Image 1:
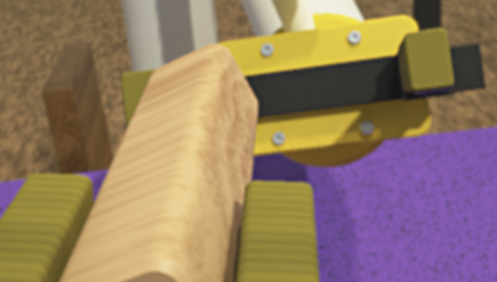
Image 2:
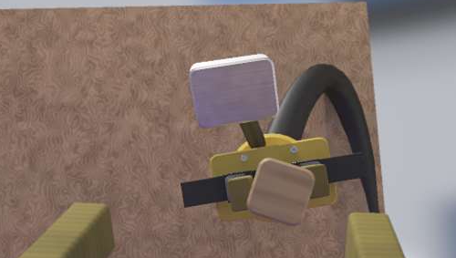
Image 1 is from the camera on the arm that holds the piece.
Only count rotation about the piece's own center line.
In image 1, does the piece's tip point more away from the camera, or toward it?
Away

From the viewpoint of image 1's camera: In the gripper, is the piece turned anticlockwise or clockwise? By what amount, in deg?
Anticlockwise, 27.2°
